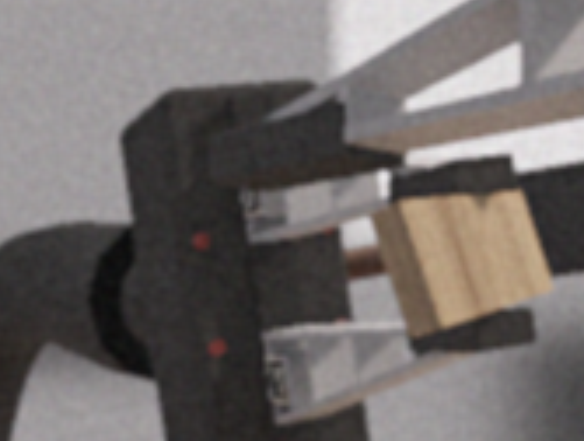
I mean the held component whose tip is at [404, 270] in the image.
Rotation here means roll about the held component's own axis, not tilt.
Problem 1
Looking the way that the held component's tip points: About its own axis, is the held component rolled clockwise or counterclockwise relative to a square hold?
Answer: Clockwise
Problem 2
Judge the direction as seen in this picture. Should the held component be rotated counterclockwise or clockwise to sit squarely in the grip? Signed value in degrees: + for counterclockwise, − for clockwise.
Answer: -11
